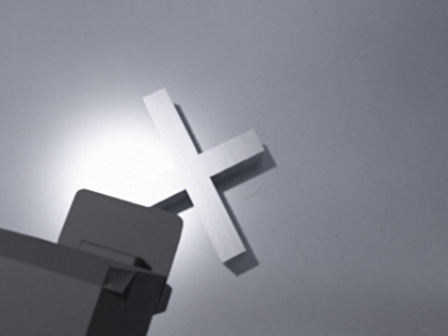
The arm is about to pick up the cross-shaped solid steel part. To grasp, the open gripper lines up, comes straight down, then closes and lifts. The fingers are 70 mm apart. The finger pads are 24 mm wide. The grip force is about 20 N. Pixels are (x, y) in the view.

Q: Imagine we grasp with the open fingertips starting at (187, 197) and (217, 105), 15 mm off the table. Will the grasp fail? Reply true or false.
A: true
